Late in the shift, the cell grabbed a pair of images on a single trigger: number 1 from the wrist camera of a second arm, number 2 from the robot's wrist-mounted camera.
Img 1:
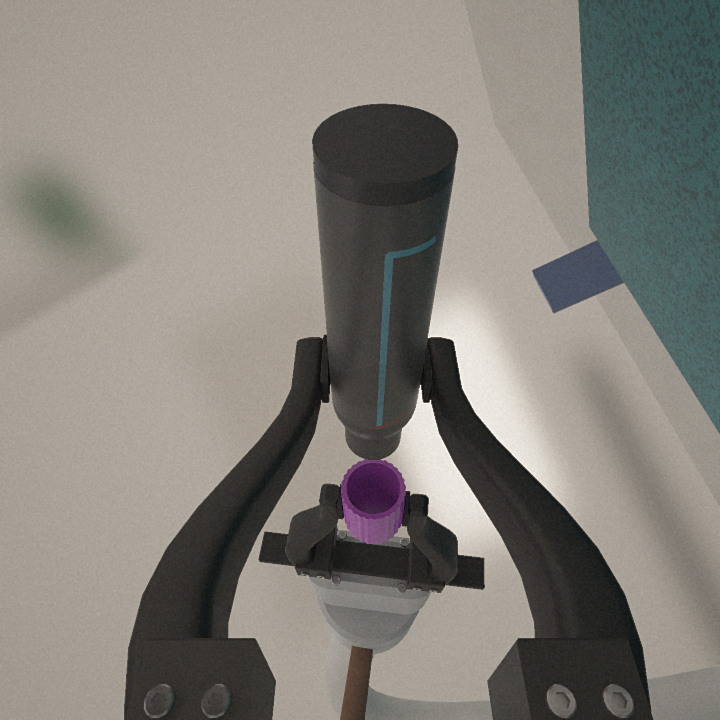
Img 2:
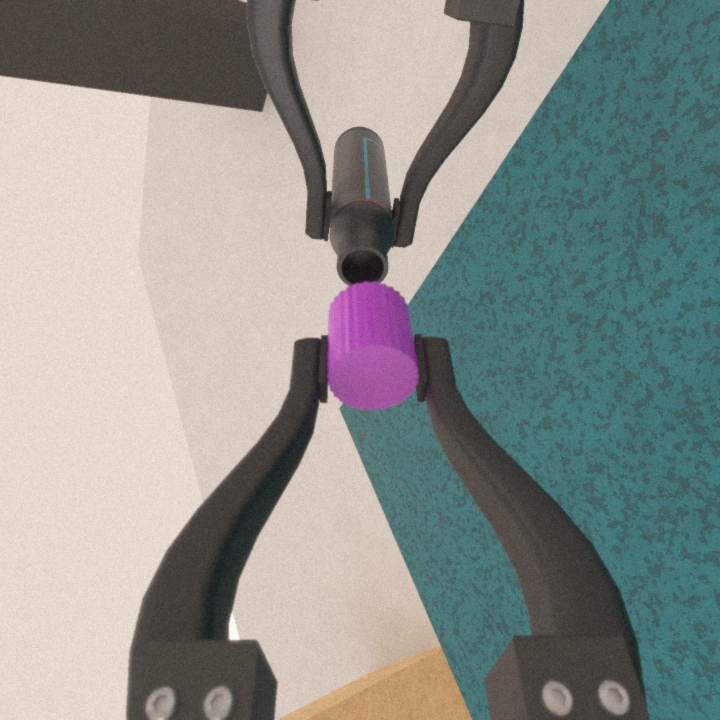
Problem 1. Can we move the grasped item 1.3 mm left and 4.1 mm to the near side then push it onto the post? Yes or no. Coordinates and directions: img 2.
No. That move goes the wrong way. Move the grasped item 1.3 mm left and 4.1 mm to the far side. Then guide it straight on.
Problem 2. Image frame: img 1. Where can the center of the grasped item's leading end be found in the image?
(373, 487)
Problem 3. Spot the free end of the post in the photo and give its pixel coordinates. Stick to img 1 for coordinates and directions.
(373, 435)
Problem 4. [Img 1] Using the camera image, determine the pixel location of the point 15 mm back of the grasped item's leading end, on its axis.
(373, 504)
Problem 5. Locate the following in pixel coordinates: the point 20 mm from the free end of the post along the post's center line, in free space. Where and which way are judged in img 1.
(371, 463)
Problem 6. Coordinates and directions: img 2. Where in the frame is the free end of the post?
(362, 268)
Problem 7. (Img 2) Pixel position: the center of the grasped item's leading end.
(368, 314)
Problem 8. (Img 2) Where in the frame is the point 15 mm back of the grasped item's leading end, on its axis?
(371, 350)
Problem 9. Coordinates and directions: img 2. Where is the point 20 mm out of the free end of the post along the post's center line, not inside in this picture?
(363, 304)
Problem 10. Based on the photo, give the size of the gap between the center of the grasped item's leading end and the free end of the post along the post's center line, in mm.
30.2 mm
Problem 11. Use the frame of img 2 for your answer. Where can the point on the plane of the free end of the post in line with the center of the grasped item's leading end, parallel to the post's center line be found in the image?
(366, 257)
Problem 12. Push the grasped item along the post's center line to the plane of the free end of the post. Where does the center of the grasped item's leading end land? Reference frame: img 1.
(375, 447)
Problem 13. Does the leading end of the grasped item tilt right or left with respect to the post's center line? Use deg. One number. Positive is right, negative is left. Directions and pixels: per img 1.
-1
